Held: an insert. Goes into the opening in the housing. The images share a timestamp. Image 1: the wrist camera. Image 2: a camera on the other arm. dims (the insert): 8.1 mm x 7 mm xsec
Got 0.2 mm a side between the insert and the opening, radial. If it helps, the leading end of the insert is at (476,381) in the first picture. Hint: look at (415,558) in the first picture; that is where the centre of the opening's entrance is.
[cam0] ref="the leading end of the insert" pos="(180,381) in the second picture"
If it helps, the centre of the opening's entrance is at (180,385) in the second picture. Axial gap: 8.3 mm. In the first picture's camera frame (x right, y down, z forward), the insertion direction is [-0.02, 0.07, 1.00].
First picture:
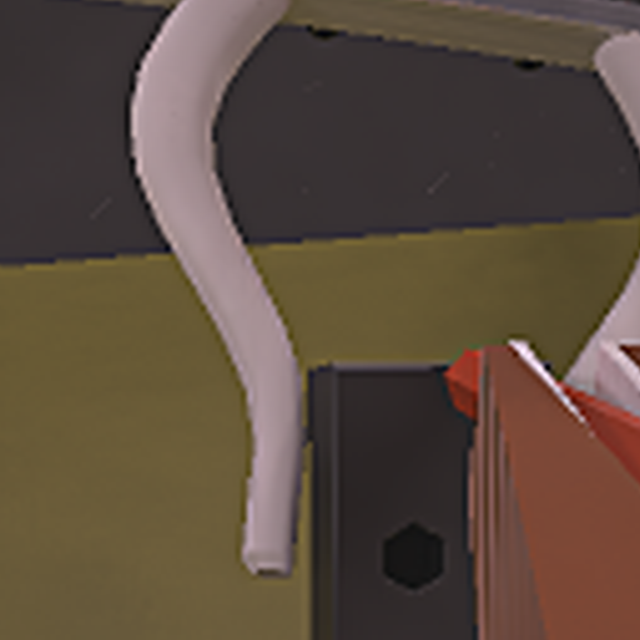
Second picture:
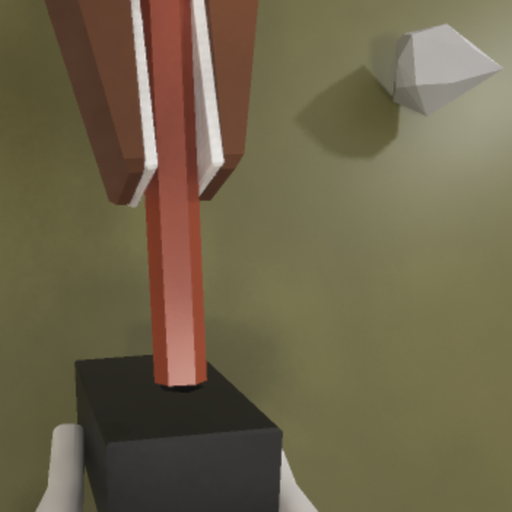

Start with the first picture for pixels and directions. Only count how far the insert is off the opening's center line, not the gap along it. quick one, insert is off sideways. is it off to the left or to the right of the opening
to the right
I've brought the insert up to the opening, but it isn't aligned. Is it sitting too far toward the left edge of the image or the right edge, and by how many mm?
The right edge, 5.7 mm
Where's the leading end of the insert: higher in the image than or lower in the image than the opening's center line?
Higher
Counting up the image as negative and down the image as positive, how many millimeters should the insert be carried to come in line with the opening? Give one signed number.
+21.3 mm
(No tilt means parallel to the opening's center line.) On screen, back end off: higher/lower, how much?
Lower, 9°
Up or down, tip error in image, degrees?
Up 9°
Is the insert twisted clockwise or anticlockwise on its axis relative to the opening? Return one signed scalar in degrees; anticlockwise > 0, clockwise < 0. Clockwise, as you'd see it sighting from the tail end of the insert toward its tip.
19
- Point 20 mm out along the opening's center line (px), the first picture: (454,574)
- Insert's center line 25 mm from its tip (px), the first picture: (540,414)
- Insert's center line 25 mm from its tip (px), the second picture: (172,217)
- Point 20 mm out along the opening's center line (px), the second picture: (180,282)
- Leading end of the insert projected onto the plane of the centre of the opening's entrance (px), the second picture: (180,430)
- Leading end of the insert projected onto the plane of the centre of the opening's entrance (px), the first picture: (459,383)
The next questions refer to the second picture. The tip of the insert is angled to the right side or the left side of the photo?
It is angled to the right side.
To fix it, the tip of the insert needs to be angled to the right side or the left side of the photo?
It needs to be angled to the left side.
